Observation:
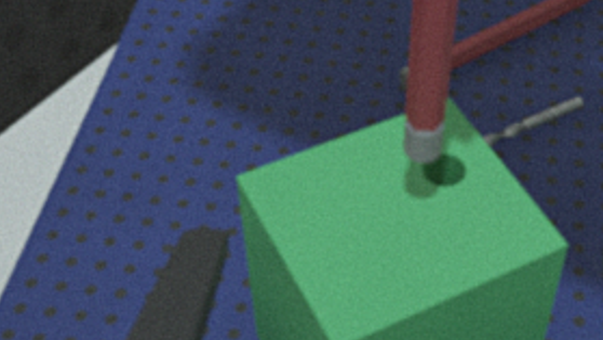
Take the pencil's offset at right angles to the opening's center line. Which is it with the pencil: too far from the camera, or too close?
Too close to the camera, 10.5 mm.
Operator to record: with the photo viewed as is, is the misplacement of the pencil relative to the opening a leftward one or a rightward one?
Leftward
